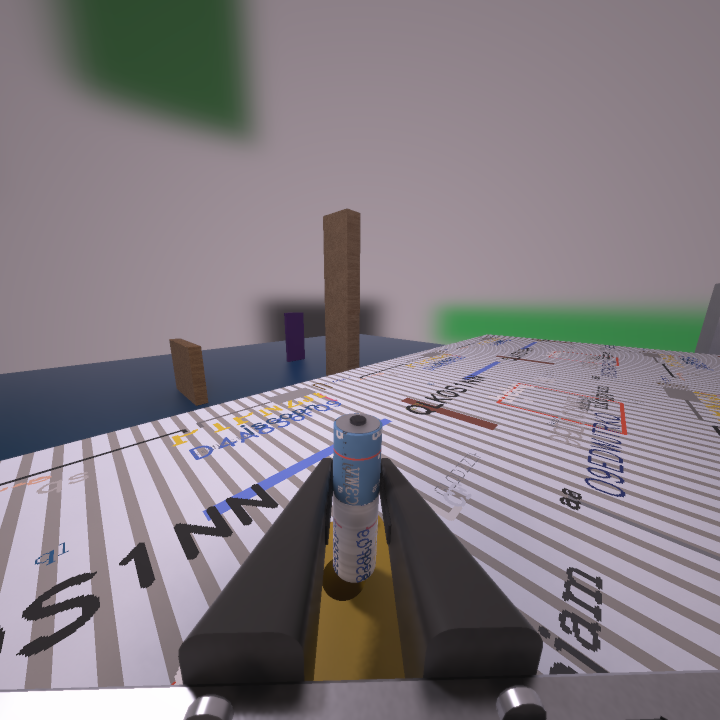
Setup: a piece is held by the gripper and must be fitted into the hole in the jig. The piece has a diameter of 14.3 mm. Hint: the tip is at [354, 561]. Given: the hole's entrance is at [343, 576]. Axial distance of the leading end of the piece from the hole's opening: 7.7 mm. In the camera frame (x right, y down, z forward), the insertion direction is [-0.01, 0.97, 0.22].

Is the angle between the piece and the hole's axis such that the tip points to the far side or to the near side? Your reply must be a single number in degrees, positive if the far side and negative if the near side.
0
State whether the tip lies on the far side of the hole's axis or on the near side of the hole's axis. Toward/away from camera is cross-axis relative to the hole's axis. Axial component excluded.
near side
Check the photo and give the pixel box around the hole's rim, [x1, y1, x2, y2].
[321, 555, 365, 600]
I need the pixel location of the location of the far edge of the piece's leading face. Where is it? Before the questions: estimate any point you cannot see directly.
[353, 542]
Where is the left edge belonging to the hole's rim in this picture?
[321, 577]
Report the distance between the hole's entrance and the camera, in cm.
11.7 cm
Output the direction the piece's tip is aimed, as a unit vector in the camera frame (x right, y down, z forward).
[-0.03, 0.98, 0.22]
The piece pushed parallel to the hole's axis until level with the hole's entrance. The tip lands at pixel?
[354, 579]
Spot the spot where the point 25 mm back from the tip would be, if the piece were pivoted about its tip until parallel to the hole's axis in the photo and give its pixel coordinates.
[354, 496]
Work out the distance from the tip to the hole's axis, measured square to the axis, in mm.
4
